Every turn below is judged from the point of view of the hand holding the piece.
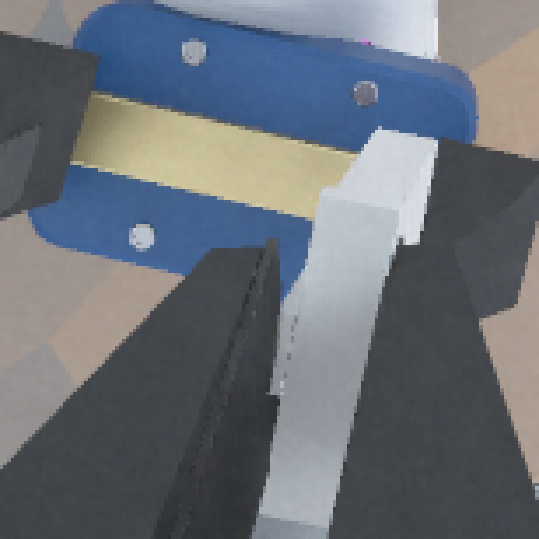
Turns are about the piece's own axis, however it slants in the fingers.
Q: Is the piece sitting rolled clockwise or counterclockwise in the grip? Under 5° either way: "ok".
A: clockwise
